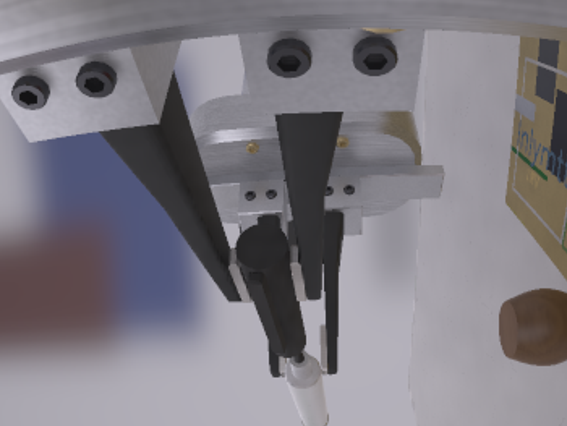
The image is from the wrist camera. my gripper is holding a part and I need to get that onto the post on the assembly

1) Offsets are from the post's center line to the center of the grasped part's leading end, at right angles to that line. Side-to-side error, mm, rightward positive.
-2 mm
